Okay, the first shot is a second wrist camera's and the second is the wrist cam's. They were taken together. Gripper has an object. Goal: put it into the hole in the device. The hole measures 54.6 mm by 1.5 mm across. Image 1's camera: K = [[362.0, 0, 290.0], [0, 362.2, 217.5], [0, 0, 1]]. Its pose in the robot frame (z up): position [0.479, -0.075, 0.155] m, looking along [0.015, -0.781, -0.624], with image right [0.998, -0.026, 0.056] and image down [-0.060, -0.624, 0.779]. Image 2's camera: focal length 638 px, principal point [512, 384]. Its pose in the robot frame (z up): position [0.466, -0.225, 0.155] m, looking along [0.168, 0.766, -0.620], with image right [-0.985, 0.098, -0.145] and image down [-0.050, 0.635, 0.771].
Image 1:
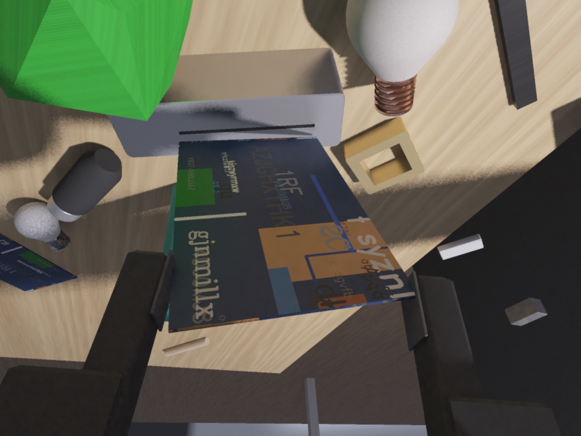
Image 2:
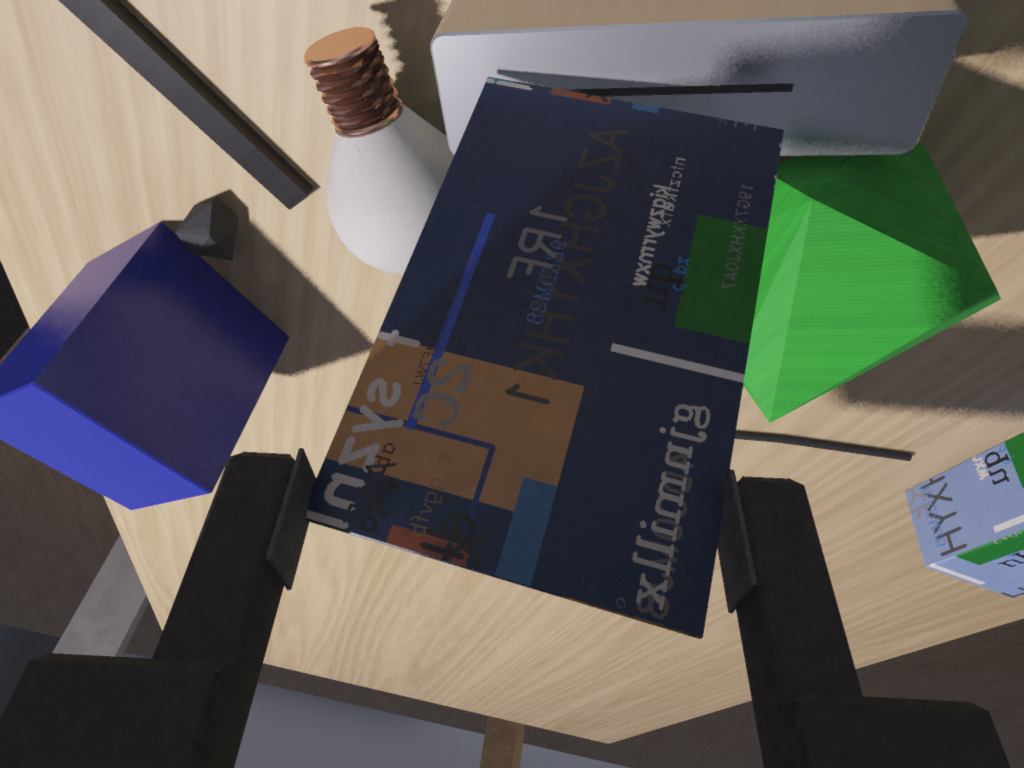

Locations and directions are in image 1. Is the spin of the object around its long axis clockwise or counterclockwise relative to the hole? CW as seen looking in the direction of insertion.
Clockwise

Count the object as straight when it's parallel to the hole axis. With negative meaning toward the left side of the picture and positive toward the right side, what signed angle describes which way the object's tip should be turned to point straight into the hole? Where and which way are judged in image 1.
+8°

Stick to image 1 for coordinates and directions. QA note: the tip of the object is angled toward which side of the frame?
Left

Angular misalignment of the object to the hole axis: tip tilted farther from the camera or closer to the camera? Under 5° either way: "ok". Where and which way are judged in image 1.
Farther

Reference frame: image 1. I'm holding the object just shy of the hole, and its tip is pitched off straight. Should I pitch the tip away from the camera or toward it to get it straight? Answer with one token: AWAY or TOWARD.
TOWARD

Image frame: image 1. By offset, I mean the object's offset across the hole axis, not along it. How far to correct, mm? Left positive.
1 mm

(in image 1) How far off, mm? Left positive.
-1 mm

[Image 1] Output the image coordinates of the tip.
[250, 139]

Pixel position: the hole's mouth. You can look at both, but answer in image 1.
[247, 129]

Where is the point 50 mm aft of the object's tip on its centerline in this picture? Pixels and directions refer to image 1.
[272, 213]

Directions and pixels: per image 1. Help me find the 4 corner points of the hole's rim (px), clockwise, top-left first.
[180, 131], [312, 124], [312, 127], [181, 134]

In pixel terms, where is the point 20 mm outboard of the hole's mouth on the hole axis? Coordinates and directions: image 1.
[246, 163]

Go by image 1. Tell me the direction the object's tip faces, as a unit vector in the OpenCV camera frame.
[-0.22, -0.59, 0.78]

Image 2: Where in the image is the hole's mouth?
[638, 91]

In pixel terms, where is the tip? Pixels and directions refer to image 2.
[630, 103]

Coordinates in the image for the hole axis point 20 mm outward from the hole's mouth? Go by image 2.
[635, 149]

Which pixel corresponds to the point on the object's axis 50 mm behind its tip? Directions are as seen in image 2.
[561, 338]

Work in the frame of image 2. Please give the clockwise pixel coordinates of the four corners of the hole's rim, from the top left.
[498, 91], [789, 83], [787, 91], [499, 99]

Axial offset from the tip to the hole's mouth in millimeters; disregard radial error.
6 mm

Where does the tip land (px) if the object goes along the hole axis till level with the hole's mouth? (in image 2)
[631, 88]

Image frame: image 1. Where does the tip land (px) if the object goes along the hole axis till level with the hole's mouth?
[250, 130]

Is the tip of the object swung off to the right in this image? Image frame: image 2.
Yes.

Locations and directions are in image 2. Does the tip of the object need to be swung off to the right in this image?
No.
